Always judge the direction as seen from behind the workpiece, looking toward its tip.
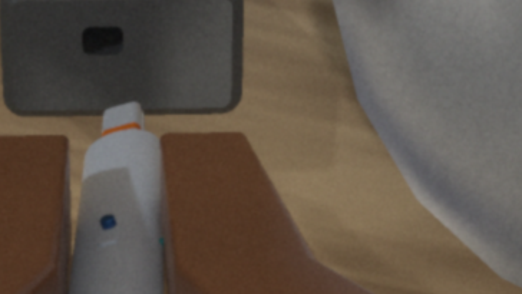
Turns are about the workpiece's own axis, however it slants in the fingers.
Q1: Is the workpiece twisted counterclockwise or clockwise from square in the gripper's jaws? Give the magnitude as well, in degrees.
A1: 16.8 degrees counterclockwise
